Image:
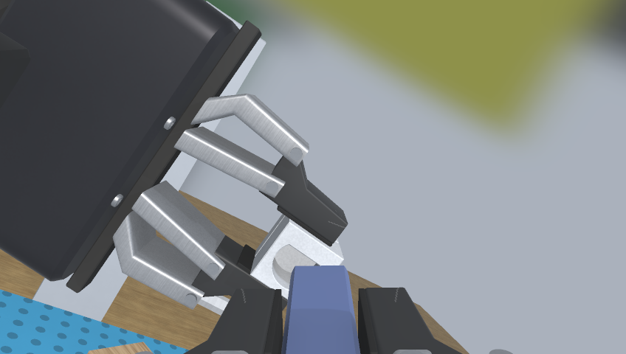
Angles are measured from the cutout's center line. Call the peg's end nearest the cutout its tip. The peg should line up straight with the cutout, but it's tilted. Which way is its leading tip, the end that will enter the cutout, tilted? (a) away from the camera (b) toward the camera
b
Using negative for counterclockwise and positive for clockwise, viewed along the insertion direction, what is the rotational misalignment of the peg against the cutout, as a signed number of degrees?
-37°
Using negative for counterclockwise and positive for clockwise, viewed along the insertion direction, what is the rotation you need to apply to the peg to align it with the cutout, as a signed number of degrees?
+37°
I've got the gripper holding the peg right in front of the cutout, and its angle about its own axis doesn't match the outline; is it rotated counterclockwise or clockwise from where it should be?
It's rotated 37° counterclockwise from where it should be.
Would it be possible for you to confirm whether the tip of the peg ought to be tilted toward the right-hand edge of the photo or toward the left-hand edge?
It ought to be tilted toward the left-hand edge.
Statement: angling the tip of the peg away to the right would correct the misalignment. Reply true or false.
false
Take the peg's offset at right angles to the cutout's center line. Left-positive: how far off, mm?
-7 mm
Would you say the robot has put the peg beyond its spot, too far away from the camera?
No
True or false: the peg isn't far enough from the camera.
True
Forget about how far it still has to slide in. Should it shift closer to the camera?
No
